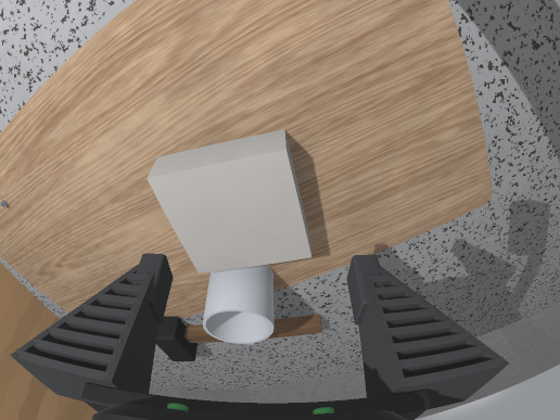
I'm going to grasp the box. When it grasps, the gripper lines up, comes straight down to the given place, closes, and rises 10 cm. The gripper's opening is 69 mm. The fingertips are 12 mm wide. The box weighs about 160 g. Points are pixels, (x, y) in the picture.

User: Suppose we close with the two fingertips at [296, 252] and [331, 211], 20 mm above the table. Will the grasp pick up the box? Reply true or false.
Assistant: false
